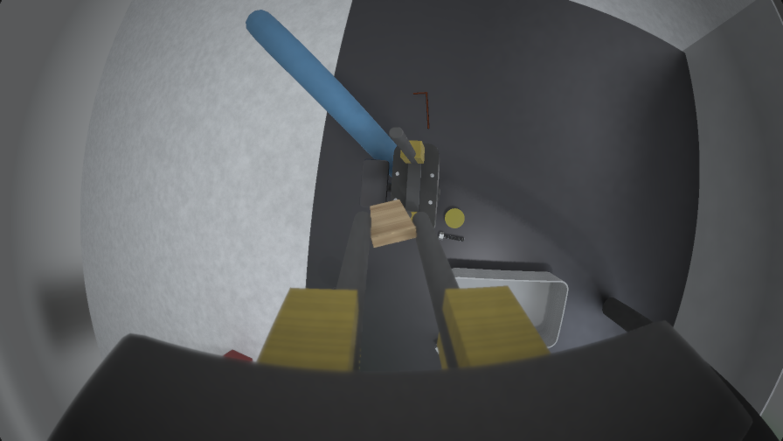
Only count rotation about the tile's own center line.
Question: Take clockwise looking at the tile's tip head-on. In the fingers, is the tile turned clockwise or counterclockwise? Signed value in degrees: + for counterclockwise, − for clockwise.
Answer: -13

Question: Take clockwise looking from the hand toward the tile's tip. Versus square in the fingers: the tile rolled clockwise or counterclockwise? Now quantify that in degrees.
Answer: Counterclockwise, 13°

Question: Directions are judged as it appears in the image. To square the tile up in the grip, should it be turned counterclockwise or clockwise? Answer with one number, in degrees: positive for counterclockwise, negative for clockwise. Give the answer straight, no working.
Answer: -13

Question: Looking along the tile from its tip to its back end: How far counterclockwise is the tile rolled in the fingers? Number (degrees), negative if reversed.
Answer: -13
